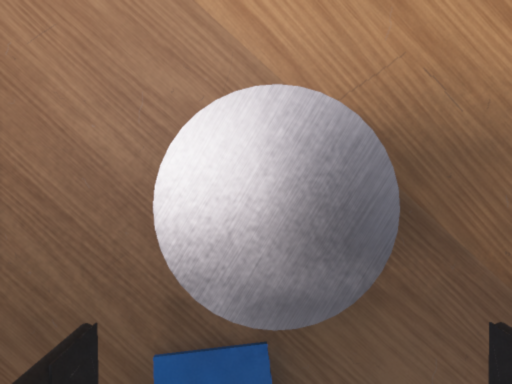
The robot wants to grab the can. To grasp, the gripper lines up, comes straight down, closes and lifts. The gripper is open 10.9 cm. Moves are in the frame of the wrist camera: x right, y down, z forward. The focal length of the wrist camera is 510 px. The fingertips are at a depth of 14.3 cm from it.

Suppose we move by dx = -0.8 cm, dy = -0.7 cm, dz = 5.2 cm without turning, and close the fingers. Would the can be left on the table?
Yes

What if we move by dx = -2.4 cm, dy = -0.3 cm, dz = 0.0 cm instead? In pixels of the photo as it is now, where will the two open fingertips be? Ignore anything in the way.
(13, 345) and (402, 344)

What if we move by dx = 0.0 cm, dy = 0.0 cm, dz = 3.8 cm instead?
(130, 321) and (439, 321)

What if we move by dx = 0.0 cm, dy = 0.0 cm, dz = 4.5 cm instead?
(136, 316) and (432, 315)
